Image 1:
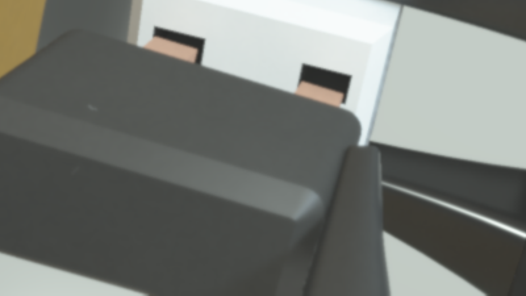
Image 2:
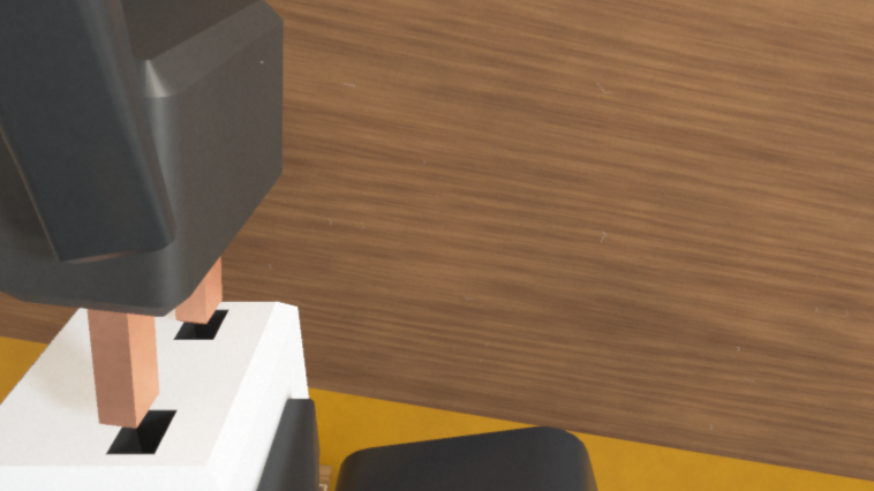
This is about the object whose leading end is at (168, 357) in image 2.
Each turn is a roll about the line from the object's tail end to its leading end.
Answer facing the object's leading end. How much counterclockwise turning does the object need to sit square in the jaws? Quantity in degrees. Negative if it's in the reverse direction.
-16
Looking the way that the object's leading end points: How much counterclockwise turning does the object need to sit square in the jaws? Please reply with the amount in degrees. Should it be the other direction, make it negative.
+16
